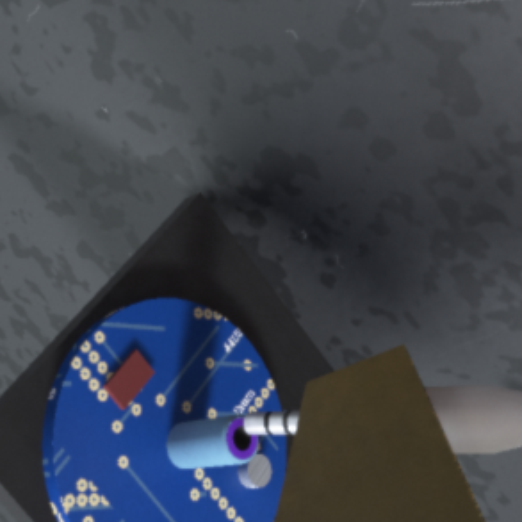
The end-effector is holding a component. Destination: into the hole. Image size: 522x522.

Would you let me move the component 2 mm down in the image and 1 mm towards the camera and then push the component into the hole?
No. Tilt the component's tail end 5° up in the image and 14° towards the camera, pivoting on its tip. Then make that move, and slide it straight in.
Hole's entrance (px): (241, 438)
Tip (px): (247, 423)
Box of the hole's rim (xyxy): [232, 426, 251, 451]
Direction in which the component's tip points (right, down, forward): [-0.81, 0.17, 0.55]
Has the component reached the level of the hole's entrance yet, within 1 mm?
Yes
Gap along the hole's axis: 0 mm
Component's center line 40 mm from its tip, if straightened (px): (444, 396)
